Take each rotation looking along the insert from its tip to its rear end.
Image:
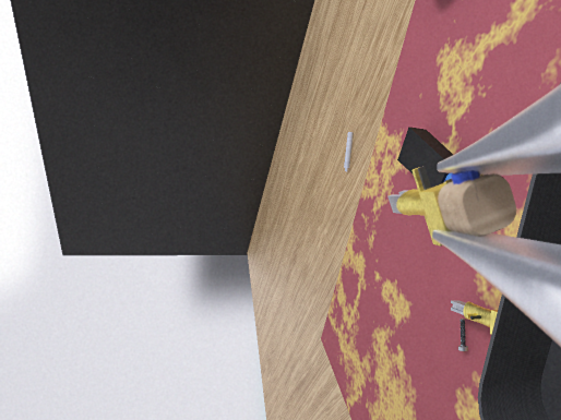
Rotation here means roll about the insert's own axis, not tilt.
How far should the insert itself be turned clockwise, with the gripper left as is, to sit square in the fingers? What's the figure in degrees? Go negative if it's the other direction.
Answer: -22
